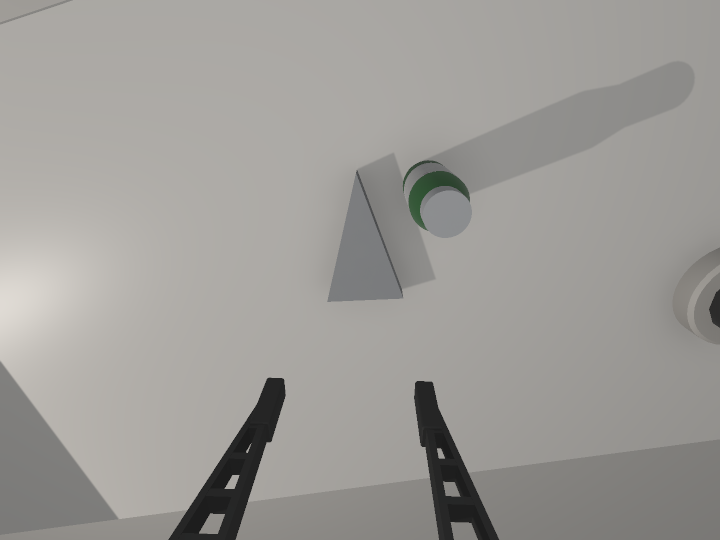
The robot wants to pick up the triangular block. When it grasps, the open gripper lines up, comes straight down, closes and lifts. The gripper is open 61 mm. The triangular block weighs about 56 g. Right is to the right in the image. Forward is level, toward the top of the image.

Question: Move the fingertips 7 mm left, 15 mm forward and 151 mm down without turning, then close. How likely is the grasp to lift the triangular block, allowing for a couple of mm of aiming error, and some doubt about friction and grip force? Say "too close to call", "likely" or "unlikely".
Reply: too close to call

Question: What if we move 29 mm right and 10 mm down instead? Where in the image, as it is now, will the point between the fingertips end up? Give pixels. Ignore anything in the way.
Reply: [409, 376]

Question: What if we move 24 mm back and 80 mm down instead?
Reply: [356, 336]

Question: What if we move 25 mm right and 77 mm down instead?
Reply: [394, 308]

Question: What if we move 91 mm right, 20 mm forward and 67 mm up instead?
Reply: [662, 506]

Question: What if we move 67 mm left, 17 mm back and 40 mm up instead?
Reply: [175, 489]

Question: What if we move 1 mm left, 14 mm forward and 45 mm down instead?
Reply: [353, 313]

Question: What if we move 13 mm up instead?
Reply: [347, 408]
